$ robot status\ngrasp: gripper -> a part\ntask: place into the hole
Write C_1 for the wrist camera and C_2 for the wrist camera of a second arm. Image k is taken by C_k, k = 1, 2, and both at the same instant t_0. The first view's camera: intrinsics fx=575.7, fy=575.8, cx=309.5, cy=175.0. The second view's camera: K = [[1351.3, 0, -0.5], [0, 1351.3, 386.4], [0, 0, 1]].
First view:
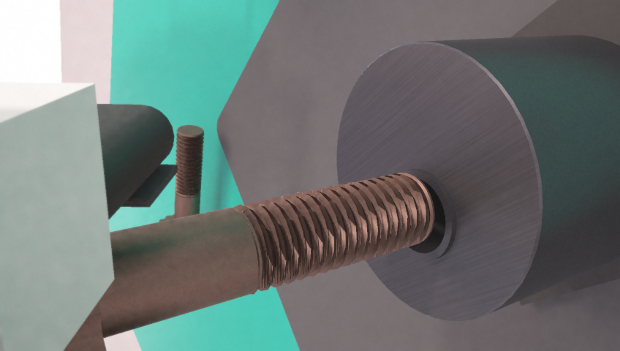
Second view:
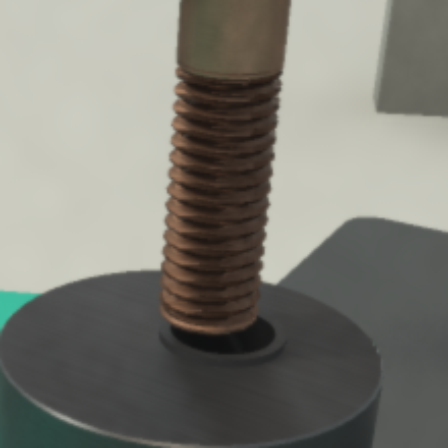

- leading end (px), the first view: [409, 207]
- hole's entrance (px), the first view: [416, 215]
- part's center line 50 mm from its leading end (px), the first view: [241, 250]
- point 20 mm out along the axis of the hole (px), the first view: [359, 230]
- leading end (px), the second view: [207, 314]
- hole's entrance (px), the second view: [222, 330]
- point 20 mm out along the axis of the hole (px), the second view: [231, 237]
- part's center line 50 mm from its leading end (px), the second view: [229, 64]
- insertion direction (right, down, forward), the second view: [0.00, 0.87, 0.49]
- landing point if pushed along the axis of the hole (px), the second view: [206, 330]
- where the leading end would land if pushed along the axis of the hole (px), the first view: [419, 205]
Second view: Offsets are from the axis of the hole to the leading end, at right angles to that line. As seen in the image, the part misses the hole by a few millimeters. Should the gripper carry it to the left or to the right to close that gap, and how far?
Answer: To the right, 3.2 mm
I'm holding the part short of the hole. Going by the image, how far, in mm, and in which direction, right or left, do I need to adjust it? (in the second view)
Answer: 3.2 mm, right
